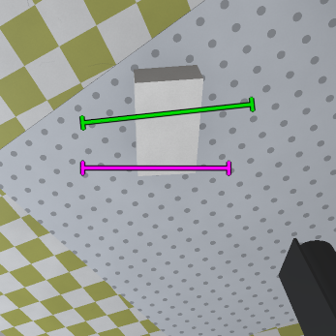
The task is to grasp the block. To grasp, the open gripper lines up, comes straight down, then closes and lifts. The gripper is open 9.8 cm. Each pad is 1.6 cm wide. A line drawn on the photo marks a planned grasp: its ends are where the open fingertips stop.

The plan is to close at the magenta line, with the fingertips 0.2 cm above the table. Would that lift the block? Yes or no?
No
